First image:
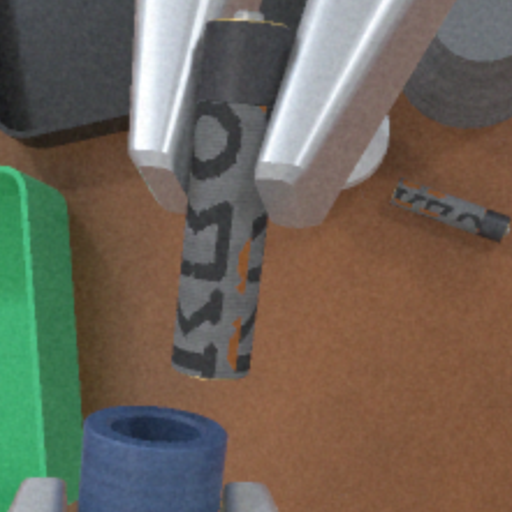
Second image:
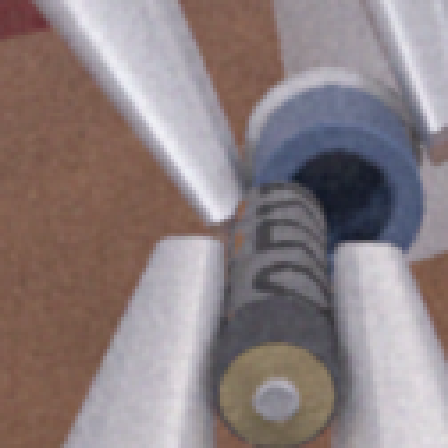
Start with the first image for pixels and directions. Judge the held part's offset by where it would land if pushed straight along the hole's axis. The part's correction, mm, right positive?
-6.5 mm

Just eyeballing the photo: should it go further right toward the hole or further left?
It should go further left.

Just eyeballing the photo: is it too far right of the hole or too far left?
It's too far right.

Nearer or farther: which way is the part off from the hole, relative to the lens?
Nearer
